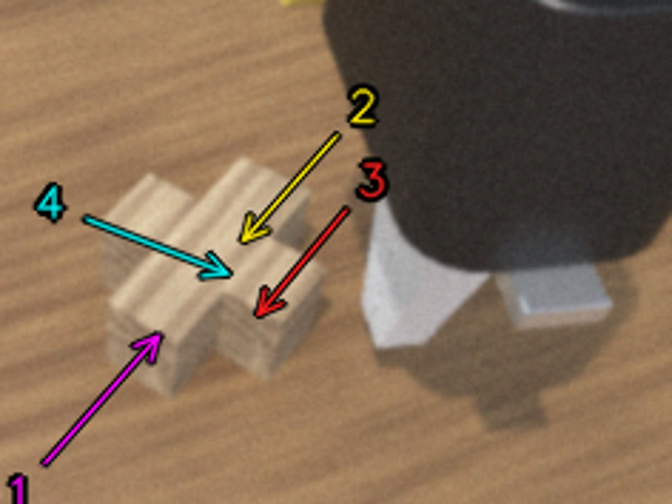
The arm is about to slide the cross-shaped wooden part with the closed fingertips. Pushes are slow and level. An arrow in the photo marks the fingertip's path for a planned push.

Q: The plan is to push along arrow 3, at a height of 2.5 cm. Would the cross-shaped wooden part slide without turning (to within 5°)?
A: No.
